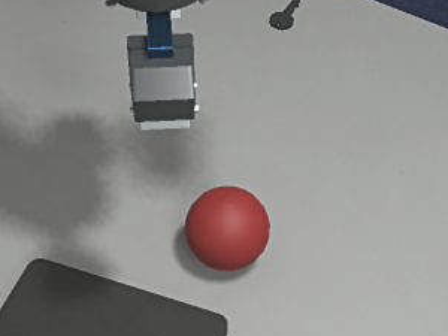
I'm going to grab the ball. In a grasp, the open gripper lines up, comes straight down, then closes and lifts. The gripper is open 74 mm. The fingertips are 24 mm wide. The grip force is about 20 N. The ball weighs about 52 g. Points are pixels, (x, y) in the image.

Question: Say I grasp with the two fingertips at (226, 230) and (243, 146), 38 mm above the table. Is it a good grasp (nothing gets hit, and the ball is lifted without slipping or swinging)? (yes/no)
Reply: no
